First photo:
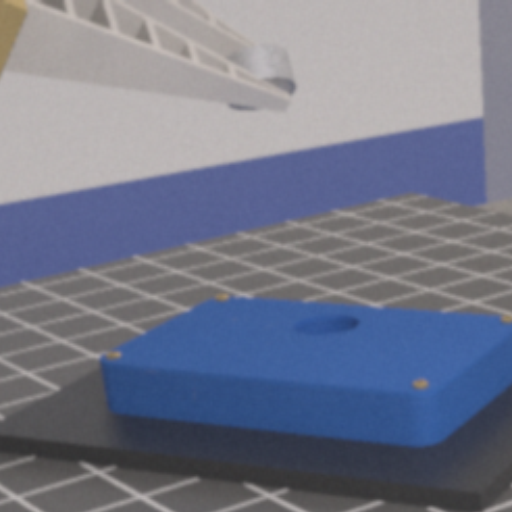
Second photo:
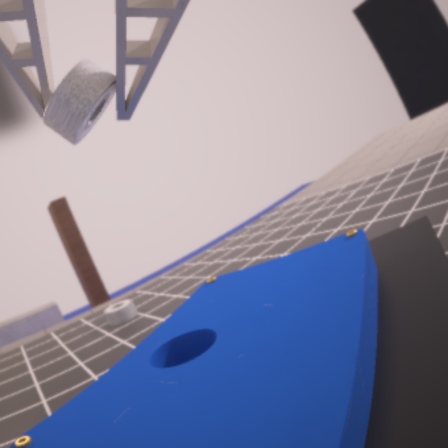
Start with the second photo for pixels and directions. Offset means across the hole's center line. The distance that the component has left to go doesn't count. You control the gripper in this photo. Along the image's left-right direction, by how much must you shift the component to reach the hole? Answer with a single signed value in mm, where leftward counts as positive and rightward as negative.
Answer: +5.2 mm
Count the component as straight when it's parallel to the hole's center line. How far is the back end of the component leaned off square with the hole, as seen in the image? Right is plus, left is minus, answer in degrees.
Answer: -31°
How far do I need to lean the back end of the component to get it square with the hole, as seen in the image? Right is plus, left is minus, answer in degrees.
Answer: 31°
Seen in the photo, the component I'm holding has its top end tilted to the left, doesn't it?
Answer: Yes
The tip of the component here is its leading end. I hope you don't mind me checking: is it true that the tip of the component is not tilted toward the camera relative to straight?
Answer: Yes
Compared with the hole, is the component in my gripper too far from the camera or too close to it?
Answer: It's too close to the camera.
